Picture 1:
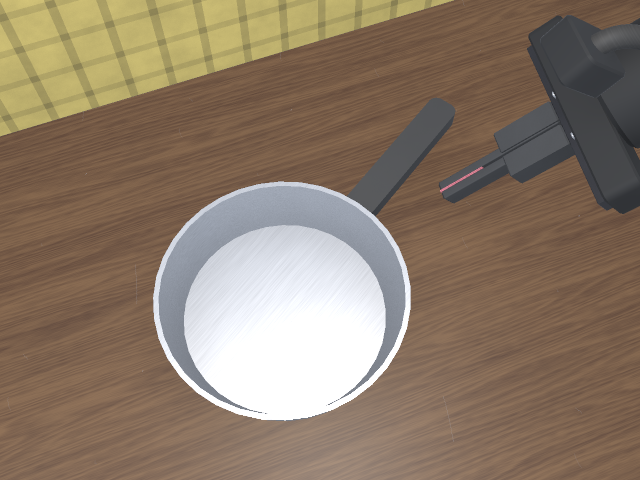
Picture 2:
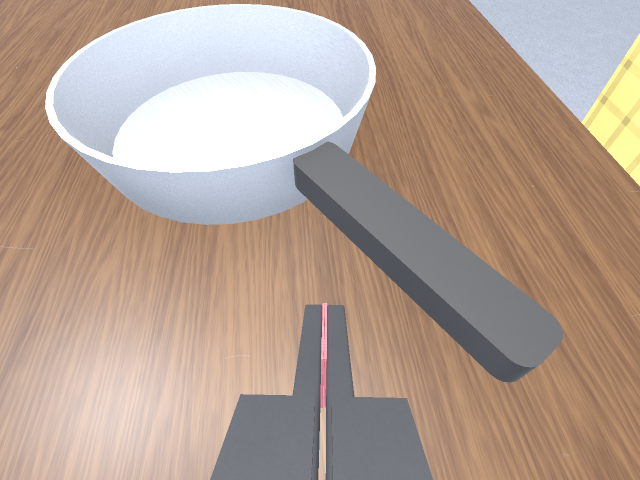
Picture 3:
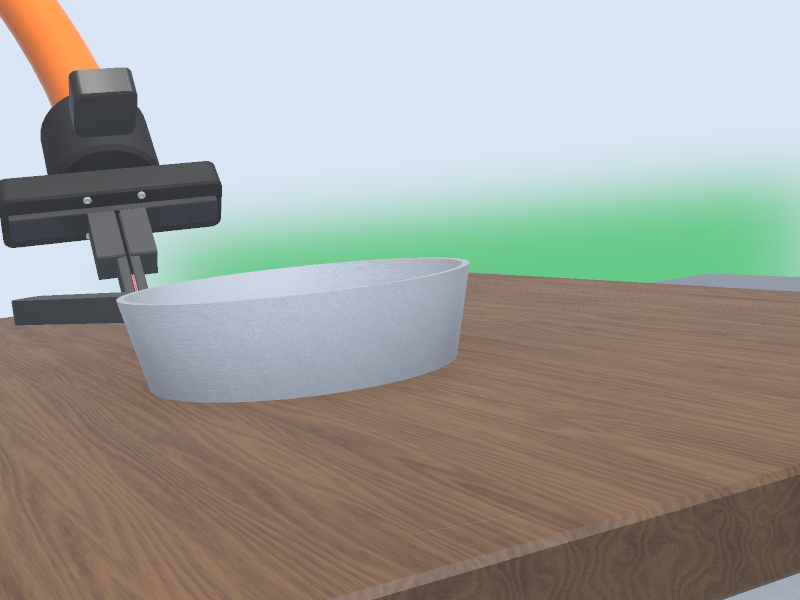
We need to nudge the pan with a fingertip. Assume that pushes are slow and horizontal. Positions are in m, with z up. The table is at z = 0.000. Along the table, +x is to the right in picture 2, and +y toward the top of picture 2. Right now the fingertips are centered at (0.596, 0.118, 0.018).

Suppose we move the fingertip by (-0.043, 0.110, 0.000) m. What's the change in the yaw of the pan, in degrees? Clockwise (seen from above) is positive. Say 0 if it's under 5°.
0
